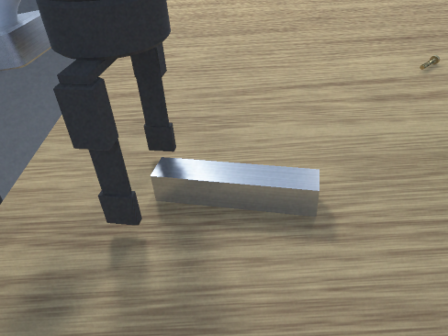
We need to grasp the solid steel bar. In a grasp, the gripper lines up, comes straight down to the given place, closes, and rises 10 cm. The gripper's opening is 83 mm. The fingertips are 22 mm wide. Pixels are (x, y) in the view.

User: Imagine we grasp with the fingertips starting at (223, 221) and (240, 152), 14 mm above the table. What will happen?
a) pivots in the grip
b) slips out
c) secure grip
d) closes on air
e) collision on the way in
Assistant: c
